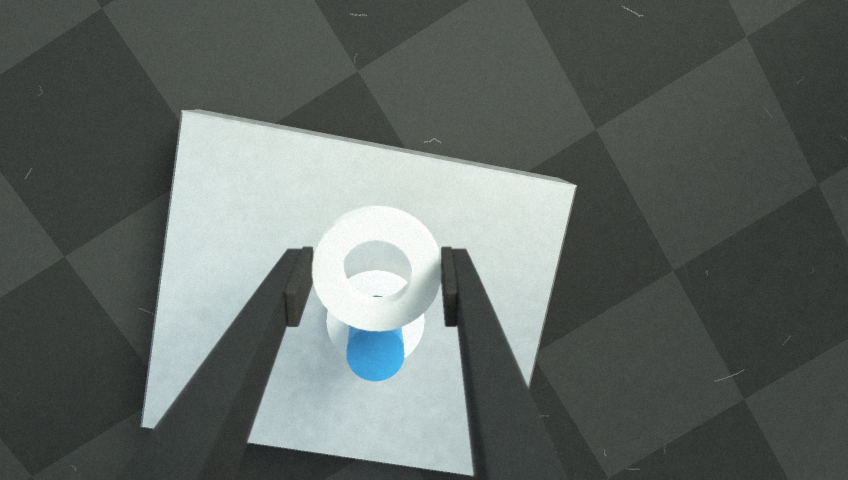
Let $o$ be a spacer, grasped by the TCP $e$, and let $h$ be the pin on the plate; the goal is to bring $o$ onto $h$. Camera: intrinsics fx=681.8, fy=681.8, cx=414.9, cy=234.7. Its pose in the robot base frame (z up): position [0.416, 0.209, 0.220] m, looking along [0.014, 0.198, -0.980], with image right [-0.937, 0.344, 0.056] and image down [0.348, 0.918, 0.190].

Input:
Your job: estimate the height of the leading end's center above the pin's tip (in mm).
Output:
14.1

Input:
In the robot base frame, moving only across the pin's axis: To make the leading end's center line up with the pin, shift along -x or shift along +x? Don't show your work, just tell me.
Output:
+x

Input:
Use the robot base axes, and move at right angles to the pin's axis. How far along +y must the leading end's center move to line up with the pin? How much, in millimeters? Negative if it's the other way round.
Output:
24.7

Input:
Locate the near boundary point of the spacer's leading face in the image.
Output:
[377, 205]

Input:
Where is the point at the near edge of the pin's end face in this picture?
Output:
[375, 326]

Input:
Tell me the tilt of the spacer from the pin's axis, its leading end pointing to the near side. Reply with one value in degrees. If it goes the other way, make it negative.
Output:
9

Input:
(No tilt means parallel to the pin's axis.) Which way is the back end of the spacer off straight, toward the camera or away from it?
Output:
Away from the camera, by 9°.

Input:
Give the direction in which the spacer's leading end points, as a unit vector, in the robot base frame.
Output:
[-0.11, -0.12, -0.99]

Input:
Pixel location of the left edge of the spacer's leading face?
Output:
[315, 264]

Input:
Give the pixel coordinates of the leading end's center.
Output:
[377, 265]

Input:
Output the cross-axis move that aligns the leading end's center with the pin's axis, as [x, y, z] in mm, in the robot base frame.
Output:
[10.0, 24.7, 0.0]

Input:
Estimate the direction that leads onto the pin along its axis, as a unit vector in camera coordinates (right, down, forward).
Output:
[-0.06, -0.19, 0.98]

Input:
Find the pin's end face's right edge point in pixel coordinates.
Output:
[404, 353]

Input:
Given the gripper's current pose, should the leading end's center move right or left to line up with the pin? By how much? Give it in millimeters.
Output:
0.6 mm left

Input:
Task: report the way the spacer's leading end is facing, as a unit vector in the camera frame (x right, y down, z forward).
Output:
[0.00, -0.34, 0.94]

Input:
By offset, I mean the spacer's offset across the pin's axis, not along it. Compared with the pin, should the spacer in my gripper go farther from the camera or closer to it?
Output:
It should go farther from the camera.

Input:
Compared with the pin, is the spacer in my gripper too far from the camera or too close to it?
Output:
It's too close to the camera.

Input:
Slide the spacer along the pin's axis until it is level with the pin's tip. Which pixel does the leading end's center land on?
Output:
[377, 252]

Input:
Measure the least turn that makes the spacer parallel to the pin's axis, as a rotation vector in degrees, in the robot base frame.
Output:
[7, -6, 0]

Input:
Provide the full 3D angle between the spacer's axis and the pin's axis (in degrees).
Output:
9
